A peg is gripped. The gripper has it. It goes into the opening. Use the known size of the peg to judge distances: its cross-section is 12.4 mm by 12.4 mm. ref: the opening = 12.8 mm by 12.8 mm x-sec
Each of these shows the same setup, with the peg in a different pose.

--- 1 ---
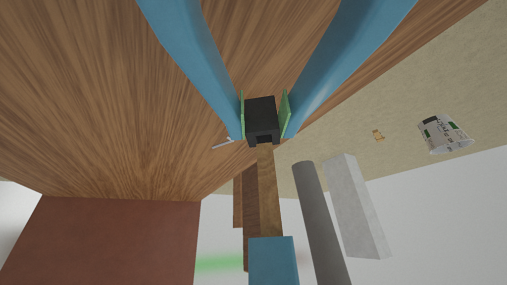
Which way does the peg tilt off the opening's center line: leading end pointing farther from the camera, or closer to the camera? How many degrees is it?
0°
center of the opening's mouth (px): (264, 139)
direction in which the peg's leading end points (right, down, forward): [-0.03, -0.83, 0.56]

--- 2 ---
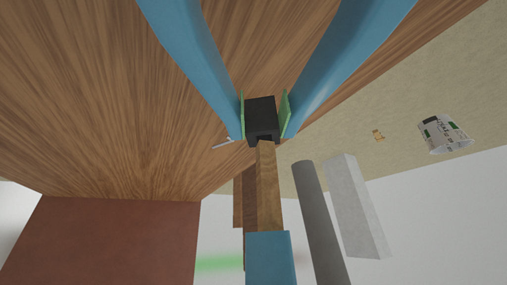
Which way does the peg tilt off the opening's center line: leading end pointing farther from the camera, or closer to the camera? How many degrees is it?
0°
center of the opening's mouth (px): (264, 139)
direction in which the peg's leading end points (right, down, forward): [-0.02, -0.83, 0.55]

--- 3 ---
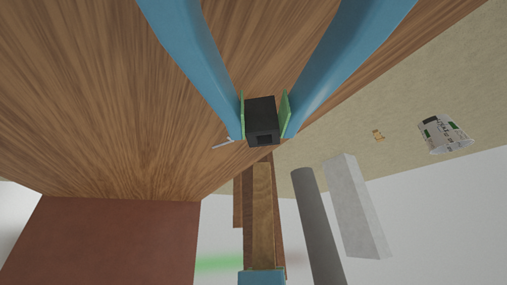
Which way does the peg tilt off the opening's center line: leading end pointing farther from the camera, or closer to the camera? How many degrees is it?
closer, 2°
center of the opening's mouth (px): (264, 139)
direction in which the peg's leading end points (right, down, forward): [0.01, -0.85, 0.52]

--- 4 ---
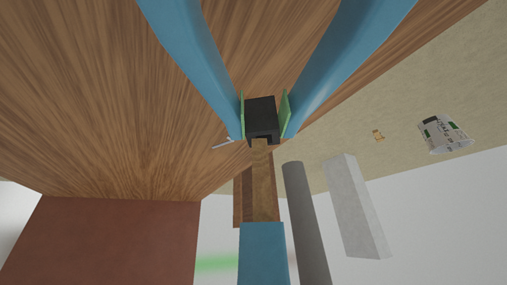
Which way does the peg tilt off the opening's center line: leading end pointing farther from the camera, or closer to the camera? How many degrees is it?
farther, 4°
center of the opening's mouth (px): (264, 139)
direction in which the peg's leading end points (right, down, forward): [-0.02, -0.79, 0.61]

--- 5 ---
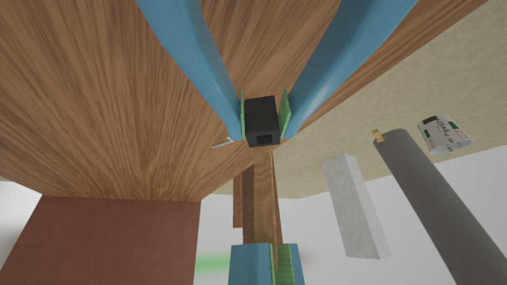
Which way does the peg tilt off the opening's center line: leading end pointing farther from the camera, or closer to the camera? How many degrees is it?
closer, 6°
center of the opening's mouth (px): (264, 139)
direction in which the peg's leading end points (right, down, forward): [0.00, -0.89, 0.46]

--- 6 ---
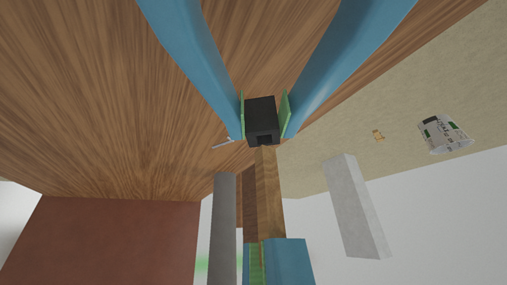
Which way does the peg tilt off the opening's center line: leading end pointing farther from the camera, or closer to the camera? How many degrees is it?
closer, 2°
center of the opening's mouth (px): (264, 139)
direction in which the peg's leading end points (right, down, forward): [-0.04, -0.85, 0.53]

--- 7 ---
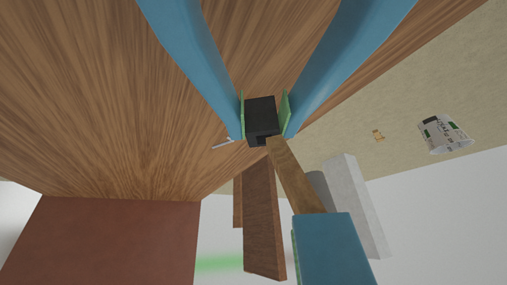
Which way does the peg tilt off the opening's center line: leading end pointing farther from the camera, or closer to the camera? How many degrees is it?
farther, 13°
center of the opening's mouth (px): (264, 139)
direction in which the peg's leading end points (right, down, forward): [-0.23, -0.64, 0.73]
